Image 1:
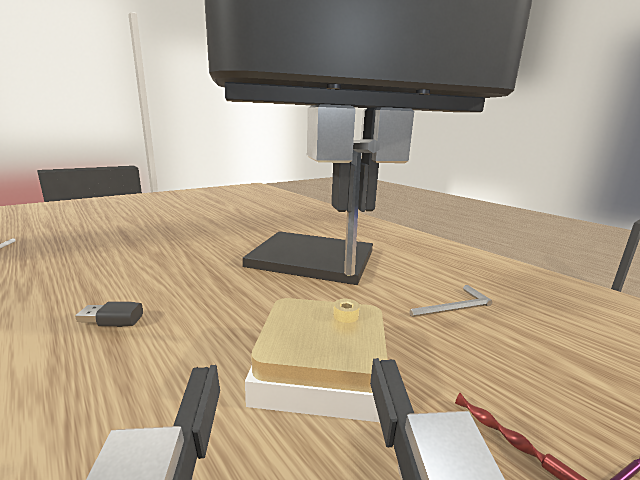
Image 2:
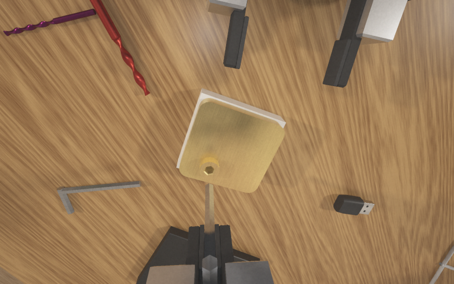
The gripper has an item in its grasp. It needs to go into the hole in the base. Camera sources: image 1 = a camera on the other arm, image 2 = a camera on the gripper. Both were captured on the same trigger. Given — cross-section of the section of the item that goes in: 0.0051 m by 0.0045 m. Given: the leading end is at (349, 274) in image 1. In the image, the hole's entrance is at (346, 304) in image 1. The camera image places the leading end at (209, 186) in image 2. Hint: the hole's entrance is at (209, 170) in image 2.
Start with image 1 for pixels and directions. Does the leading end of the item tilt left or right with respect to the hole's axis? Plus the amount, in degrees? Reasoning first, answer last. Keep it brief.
Leading end at (349, 274)
50 mm back along its center line: (354, 167)
If it were straight, that would be at (356, 168)
The difference has a component of 2.1 px left
At about 2.3 px/mm, that's 2.1 / 2.3 = 0.9 mm
Its back end leans asin(0.9 / 50) = 1° that way, so its leading end points right
=> 1° right
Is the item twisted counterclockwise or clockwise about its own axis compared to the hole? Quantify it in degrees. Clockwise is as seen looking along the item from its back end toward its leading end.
Unclear from this view: somewhere between 6° clockwise and 27° counterclockwise. A closer look or another angle would help.
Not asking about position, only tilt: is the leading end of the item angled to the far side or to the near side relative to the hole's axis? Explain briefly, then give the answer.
If it were straight, the item would be seen about 65° from end-on
It's seen about 69° from end-on
Its back end leans 69 - 65 = 4° to the far side, so its leading end points to the near side
=> Near side
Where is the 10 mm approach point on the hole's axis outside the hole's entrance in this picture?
(347, 286)
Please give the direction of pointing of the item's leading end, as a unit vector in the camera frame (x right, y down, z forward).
[-0.02, 0.96, 0.26]
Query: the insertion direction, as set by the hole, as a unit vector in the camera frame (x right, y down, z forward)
[-0.04, 0.94, 0.33]
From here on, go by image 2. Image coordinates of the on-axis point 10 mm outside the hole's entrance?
(209, 179)
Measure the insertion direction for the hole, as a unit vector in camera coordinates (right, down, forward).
[-0.07, -0.43, 0.90]
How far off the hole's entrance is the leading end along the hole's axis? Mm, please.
16.8 mm
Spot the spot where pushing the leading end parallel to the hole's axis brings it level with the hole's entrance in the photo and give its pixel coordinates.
(209, 170)
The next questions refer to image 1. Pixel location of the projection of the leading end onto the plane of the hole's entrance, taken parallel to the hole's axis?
(347, 305)
